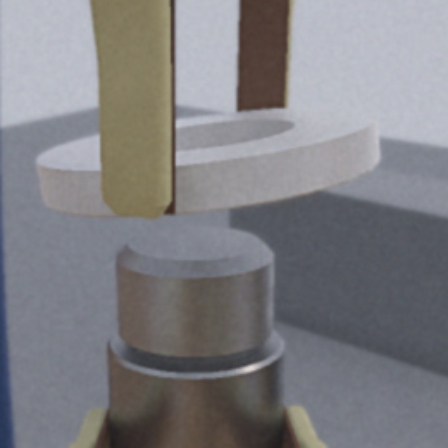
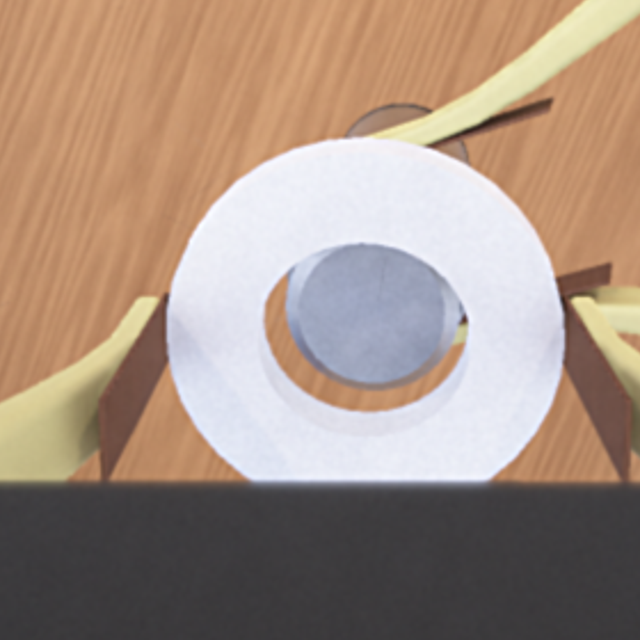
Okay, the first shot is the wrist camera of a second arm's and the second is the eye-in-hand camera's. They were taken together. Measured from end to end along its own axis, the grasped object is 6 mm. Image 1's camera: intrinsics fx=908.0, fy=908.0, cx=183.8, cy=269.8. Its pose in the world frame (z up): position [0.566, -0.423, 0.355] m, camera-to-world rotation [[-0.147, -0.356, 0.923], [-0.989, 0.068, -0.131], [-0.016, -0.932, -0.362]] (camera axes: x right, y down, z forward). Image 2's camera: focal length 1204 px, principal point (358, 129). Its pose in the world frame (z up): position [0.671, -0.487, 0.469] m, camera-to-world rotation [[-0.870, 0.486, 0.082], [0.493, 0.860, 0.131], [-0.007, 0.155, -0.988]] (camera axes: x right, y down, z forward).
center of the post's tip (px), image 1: (194, 242)
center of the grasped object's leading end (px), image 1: (209, 175)
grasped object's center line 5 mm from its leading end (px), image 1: (205, 142)
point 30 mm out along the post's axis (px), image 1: (191, 39)
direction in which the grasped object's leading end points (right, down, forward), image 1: [0.13, 0.95, 0.27]
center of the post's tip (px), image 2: (371, 313)
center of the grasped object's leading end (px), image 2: (366, 320)
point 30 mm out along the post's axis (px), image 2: (352, 400)
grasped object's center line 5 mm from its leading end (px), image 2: (364, 338)
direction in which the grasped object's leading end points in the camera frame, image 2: [0.05, -0.29, 0.96]
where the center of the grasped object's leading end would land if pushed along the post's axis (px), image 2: (371, 295)
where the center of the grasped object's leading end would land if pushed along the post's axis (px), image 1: (210, 243)

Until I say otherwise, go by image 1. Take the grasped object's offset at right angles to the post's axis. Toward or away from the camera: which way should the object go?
Away from the camera

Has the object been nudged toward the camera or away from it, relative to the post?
Toward it

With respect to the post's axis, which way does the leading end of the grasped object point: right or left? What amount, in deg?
6° right

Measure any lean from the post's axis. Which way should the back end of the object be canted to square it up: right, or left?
It should be canted right.

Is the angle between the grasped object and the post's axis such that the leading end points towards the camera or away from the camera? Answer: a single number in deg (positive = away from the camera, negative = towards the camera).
0
